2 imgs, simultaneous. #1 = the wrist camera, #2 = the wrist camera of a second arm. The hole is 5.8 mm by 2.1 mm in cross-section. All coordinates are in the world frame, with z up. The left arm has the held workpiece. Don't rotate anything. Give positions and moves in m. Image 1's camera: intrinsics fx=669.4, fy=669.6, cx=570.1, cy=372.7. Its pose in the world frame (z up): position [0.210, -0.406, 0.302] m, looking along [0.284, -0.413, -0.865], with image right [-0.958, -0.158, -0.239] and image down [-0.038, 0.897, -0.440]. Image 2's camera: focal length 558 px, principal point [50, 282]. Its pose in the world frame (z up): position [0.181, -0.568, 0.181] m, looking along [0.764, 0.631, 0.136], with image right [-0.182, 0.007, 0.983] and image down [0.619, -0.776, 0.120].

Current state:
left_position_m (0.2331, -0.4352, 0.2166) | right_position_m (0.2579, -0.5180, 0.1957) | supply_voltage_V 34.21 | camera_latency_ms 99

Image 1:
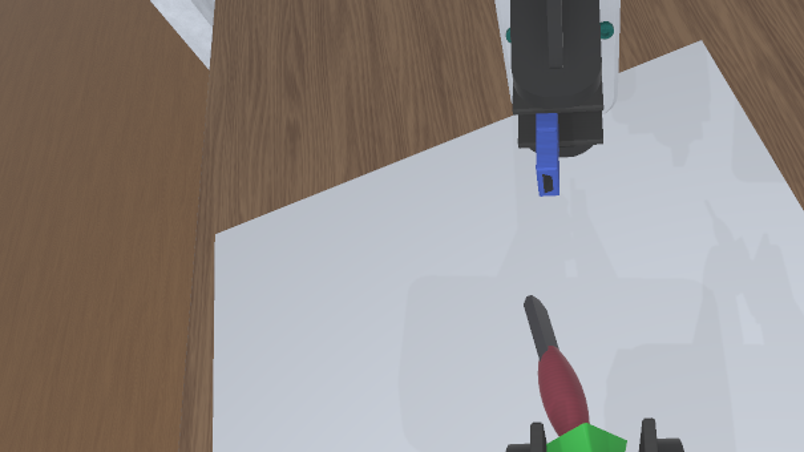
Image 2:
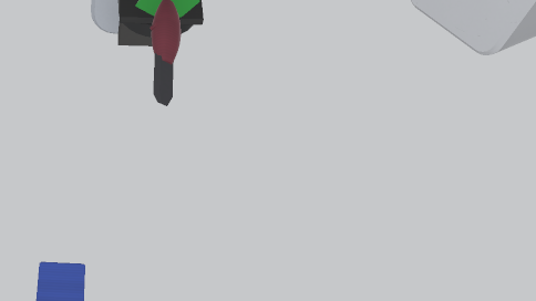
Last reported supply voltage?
34.21 V
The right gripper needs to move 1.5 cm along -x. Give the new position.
(0.2429, -0.5180, 0.1957)
